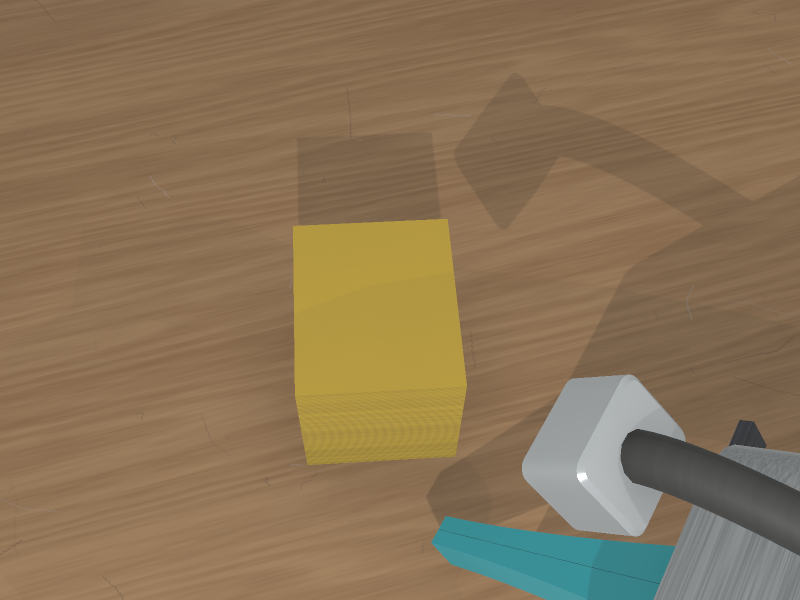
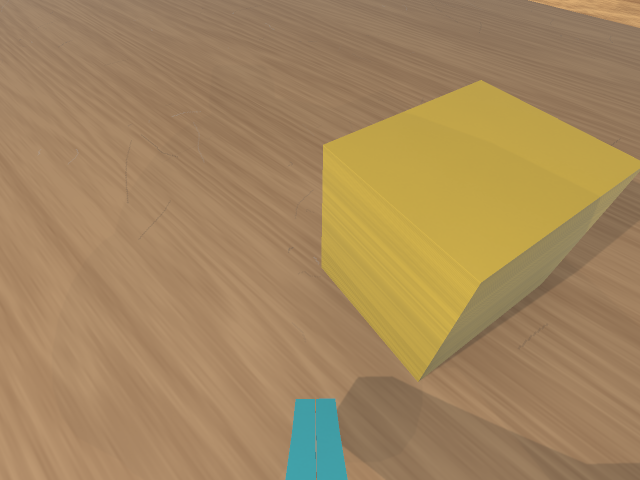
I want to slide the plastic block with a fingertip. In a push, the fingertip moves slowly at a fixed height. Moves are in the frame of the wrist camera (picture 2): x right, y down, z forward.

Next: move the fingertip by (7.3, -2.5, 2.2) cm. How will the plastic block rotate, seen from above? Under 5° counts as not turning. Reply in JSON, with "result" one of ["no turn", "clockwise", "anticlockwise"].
{"result": "anticlockwise"}

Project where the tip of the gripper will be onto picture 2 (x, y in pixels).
(513, 321)

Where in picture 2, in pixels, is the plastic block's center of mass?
(450, 226)

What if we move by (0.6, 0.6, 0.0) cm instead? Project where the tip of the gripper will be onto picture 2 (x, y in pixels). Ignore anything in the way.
(333, 436)

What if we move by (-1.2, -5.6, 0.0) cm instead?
(277, 238)

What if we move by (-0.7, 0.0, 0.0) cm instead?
(292, 417)
